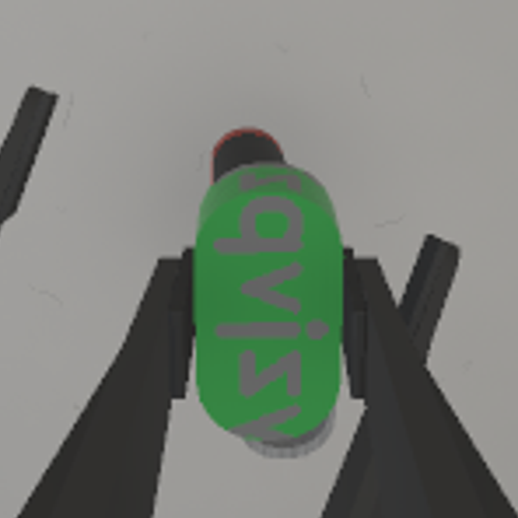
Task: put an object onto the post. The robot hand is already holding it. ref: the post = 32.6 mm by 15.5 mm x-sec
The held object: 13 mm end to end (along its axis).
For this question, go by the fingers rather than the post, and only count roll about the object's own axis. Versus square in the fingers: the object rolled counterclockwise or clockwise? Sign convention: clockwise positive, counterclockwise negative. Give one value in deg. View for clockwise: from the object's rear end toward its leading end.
0
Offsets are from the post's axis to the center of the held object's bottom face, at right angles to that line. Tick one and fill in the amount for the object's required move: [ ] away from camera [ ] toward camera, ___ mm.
Away from camera, 15.4 mm
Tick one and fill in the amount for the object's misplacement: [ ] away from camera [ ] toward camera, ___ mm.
Toward camera, 15.4 mm
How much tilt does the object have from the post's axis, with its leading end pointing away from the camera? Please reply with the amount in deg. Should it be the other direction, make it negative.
-3
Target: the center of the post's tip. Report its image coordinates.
(286, 364)
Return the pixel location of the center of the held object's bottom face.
(266, 281)
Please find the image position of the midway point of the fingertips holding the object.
(268, 284)
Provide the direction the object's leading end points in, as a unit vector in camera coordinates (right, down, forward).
[-0.02, -0.30, 0.95]
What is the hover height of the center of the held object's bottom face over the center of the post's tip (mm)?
3.9 mm
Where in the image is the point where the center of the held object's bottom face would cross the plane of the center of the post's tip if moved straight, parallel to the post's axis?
(264, 272)
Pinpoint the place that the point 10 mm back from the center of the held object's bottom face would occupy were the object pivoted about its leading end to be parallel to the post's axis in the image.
(272, 307)
